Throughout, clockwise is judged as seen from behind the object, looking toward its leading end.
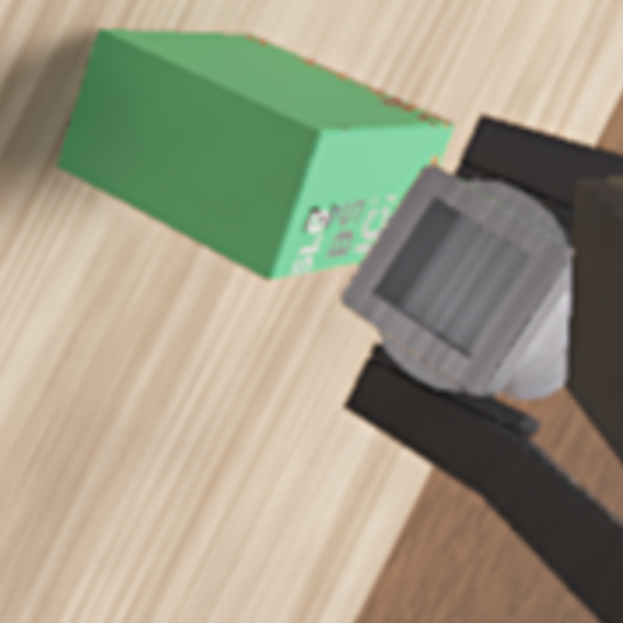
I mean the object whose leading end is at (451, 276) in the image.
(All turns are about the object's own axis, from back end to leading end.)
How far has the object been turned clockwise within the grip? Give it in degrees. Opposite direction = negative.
-9
